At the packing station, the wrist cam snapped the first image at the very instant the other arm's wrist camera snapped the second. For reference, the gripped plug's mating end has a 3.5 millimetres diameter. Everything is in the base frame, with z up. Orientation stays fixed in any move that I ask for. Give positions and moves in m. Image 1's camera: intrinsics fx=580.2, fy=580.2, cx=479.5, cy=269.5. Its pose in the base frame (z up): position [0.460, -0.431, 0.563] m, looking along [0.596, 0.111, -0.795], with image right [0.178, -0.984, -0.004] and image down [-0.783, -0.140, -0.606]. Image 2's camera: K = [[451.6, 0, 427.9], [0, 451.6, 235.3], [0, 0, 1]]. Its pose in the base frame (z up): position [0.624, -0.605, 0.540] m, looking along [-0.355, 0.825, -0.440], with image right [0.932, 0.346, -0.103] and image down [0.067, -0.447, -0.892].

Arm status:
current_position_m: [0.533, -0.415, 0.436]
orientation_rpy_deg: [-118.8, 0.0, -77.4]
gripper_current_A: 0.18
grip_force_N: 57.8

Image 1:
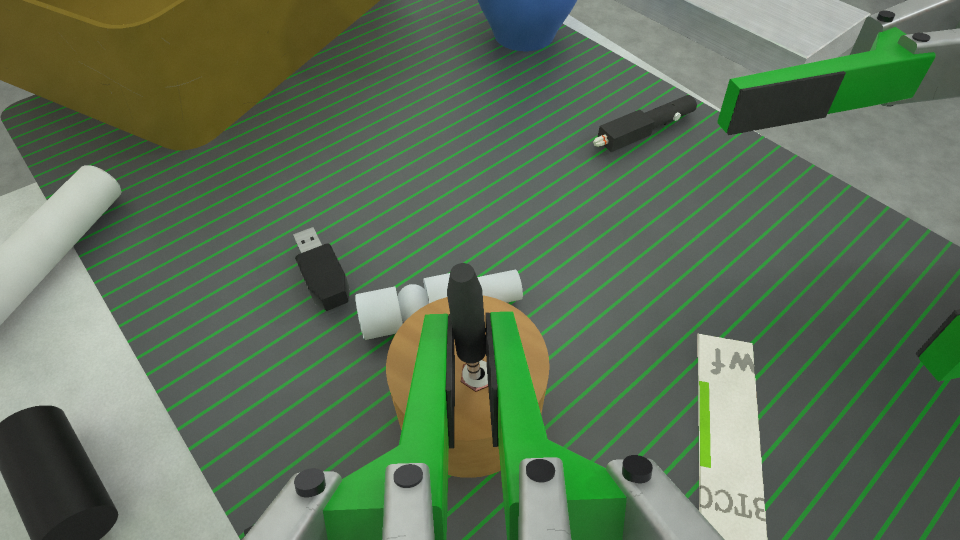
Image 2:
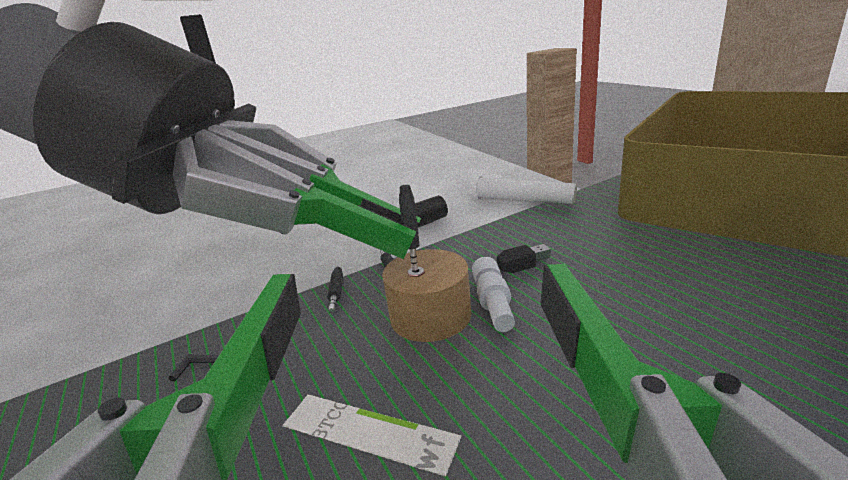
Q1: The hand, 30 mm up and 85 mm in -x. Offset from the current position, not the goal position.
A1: [-0.085, 0.000, 0.030]
